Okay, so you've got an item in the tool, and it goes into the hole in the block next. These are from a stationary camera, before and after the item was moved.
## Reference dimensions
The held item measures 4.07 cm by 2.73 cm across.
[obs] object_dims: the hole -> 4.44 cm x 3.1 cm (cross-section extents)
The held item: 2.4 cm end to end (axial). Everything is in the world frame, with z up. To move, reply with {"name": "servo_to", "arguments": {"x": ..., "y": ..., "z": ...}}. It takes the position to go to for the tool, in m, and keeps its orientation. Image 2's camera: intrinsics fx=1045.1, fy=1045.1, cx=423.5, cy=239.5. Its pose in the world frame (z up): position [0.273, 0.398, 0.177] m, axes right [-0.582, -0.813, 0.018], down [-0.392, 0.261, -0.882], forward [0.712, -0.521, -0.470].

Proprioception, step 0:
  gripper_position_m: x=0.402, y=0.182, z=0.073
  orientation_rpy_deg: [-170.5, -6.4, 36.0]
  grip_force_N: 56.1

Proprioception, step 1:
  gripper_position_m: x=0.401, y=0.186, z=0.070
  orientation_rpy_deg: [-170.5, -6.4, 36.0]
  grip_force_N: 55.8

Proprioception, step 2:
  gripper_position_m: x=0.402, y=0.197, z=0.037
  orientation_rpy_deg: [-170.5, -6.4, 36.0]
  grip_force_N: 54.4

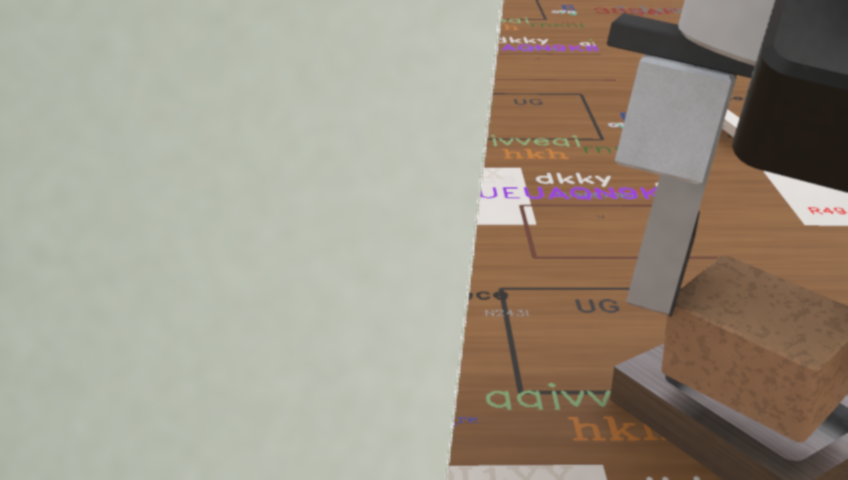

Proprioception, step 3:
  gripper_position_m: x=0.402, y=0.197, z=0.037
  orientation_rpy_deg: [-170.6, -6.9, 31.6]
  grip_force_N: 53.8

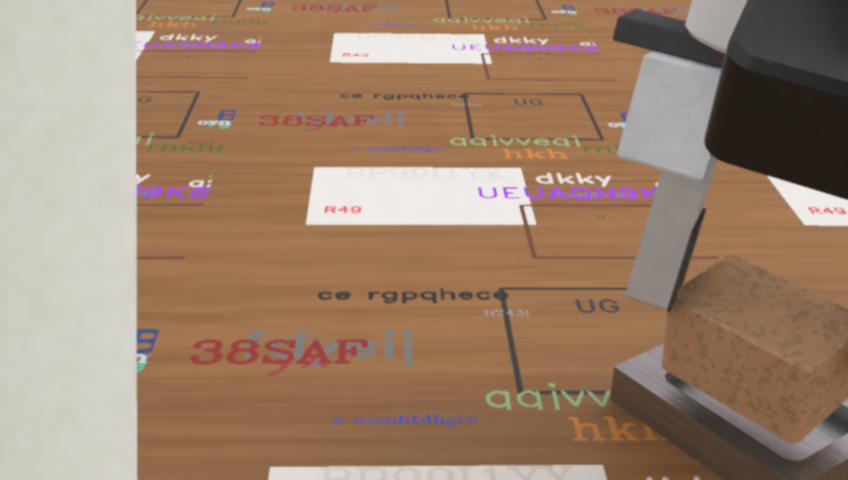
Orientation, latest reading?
[-170.6, -6.9, 31.6]
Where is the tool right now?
x=0.402, y=0.197, z=0.037
